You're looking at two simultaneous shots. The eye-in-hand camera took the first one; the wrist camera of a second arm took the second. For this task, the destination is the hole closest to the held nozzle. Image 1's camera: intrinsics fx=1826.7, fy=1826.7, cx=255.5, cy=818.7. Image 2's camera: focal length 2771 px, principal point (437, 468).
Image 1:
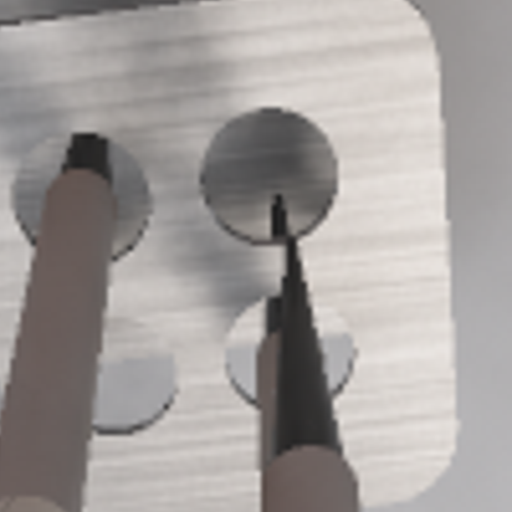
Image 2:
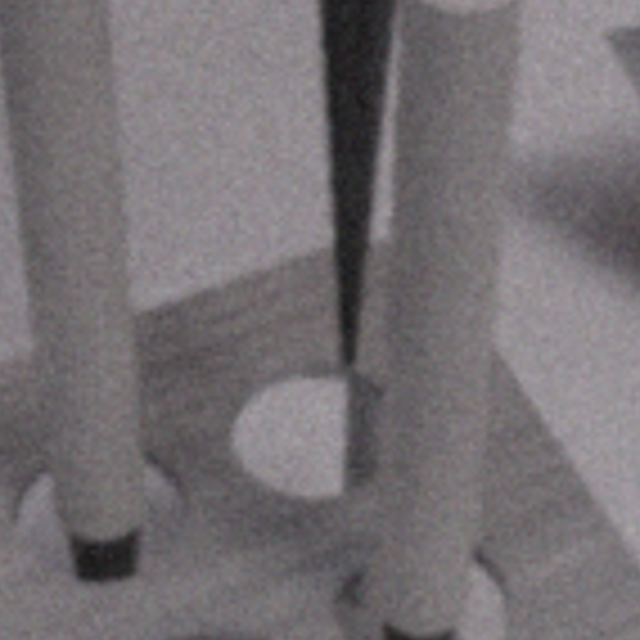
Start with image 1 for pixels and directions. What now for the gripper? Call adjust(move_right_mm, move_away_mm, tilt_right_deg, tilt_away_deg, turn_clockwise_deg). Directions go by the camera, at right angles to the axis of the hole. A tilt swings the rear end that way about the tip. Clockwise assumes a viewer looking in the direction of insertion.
adjust(-1.5, -2.4, 0, -1, 0)
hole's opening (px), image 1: (269, 178)
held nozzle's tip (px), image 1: (291, 244)
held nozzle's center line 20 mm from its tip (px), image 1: (298, 337)
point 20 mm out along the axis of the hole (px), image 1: (275, 259)
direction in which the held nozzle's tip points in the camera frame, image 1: [-0.01, -0.63, 0.78]
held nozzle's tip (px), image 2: (348, 360)
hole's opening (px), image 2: (315, 428)
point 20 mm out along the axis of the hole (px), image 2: (317, 262)
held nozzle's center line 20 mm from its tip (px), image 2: (352, 182)
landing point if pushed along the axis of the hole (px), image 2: (346, 445)
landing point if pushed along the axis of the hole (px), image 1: (287, 202)
